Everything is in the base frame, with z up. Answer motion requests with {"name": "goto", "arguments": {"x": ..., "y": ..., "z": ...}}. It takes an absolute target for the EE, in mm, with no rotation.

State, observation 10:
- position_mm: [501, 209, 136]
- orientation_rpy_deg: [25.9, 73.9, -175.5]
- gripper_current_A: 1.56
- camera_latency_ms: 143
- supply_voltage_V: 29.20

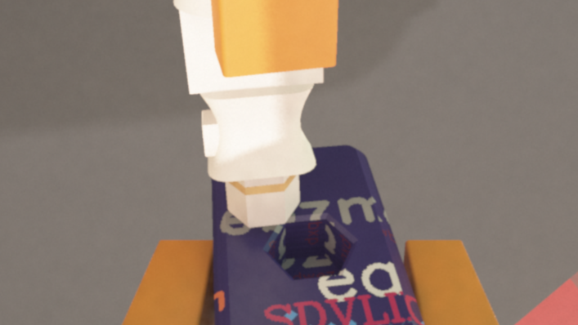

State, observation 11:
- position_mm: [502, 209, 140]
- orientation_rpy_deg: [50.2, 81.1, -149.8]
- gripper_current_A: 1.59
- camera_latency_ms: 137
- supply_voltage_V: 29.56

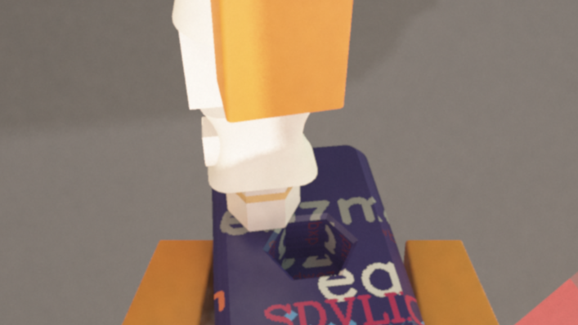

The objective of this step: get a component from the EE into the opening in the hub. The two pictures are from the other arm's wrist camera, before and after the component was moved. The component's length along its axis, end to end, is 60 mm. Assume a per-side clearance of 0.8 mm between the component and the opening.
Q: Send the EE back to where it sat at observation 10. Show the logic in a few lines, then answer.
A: Now at [502, 209, 140]
Move by [-1, 0, -4]
x: 502 - 1 = 501
y: 209 + 0 = 209
z: 140 - 4 = 136
Answer: {"name": "goto", "arguments": {"x": 501, "y": 209, "z": 136}}
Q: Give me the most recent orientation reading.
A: [50.2, 81.1, -149.8]
